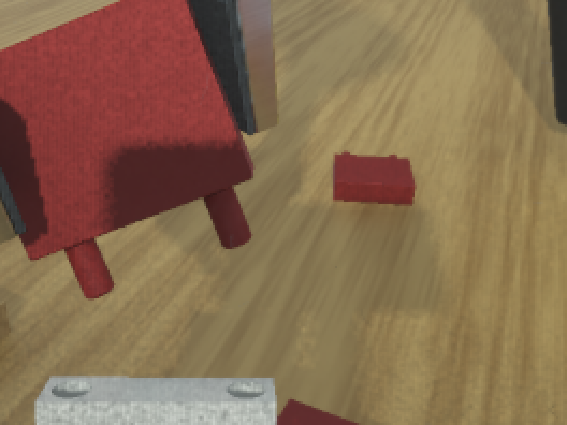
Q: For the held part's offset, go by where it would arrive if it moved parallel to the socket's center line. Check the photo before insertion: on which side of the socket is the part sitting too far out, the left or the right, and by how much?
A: The right, 1.9 mm
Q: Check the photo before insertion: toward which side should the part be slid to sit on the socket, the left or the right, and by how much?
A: The left, 1.9 mm
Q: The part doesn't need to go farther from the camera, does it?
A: No, it doesn't.
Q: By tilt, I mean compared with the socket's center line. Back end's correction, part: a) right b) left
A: a
